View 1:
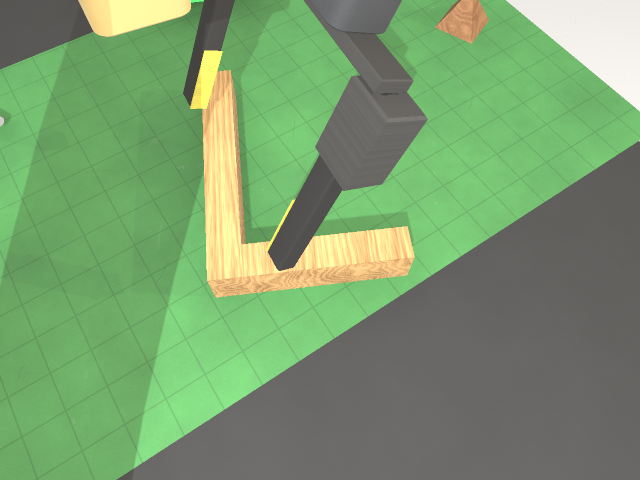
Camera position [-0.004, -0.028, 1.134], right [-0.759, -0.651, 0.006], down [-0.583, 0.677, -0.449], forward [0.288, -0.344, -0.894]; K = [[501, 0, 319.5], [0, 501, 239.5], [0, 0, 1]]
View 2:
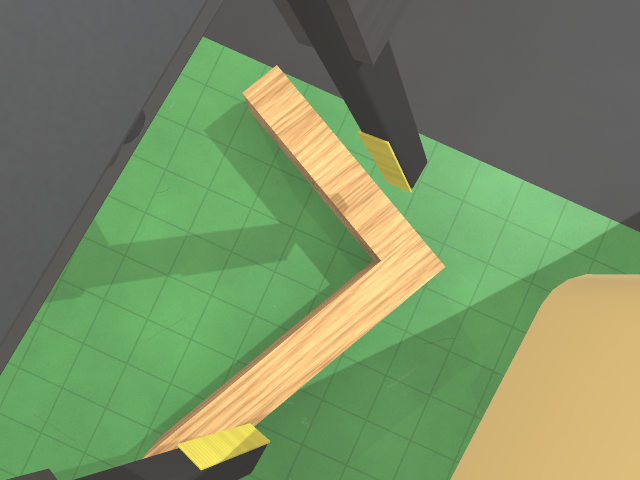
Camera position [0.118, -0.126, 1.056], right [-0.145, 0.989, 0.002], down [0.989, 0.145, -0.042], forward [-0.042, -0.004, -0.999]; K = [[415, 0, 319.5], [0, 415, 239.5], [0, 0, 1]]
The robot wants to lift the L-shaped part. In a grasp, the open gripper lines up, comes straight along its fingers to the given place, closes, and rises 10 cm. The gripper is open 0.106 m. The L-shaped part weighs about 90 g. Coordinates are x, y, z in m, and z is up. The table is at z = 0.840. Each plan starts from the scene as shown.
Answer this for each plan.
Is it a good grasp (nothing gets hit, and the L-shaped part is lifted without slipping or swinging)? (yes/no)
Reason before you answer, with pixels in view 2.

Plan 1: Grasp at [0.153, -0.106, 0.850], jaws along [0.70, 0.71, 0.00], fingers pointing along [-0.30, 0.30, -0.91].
Open fingertips: [283, 249] and [413, 422]
Their height above the table: 0.010 m
Way in: clear.
The fingers overlap it by 0.022 m from their tips.
Width at the pads: 0.020 m
Once gripped, the pads press on it head-on.
Weight: about 90 g
Center of mass: [308, 283]
The pads can hold that.
Answer: yes

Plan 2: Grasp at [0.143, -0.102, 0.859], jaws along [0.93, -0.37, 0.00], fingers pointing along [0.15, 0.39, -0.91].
Open fingertips: [305, 416] and [416, 220]
Their height above the table: 0.019 m
Way in: clear.
The fingers overlap it by 0.012 m from their tips.
They meet a corner or a slope.
That's too steep for friction to hold.
Answer: no
